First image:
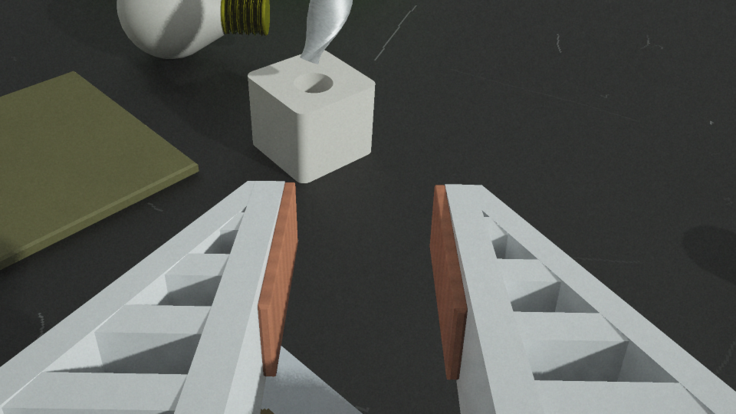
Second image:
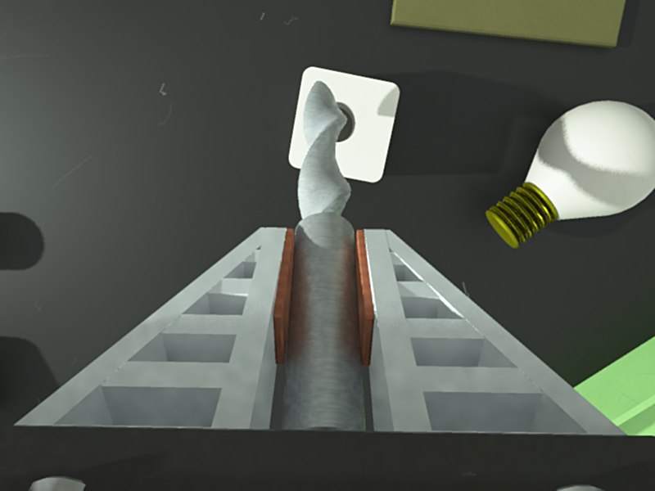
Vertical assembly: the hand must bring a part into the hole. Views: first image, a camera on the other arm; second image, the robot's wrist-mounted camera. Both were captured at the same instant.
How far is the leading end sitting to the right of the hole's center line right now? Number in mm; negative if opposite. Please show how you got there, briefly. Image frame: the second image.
Leading end at [325, 98], hole at [337, 122]
Gap along the axis ≈ 9.6 mm
Pushed straight in, it lands at [325, 102]
Its miss has a component of 11.9 px to the left
Scale that way ≈ 3.87 px/mm
Offset = 11.9 / 3.87 = 3.1 mm
So: -3.1
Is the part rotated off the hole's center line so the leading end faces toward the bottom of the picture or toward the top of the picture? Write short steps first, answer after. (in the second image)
Leading end at [325, 98]
50 mm back along its center line: [324, 250]
If it were straight, that would be at [323, 64]
The difference has a component of 187.6 px toward the bottom of the picture
At about 6.85 px/mm, that's 187.6 / 6.85 = 27.4 mm
Its upper end leans asin(27.4 / 50) = 33° that way, so its leading end points toward the top of the picture
So: up
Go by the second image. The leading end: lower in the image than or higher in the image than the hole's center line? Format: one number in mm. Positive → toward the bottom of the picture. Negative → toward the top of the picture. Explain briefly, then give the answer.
Leading end at [325, 98], hole at [337, 122]
Gap along the axis ≈ 9.6 mm
Pushed straight in, it lands at [325, 102]
Its miss has a component of 19.9 px toward the top of the picture
Scale that way ≈ 4.02 px/mm
Offset = 19.9 / 4.02 = 5.0 mm
So: -5.0
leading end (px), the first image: [309, 60]
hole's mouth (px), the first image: [313, 82]
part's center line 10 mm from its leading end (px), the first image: [324, 21]
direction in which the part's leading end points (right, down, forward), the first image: [-0.38, 0.90, 0.21]
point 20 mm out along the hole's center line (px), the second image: [339, 118]
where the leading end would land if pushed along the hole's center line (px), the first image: [309, 94]
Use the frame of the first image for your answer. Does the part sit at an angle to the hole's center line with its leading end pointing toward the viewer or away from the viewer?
toward
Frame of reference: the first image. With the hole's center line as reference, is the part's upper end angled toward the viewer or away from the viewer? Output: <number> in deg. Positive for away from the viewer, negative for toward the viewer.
26
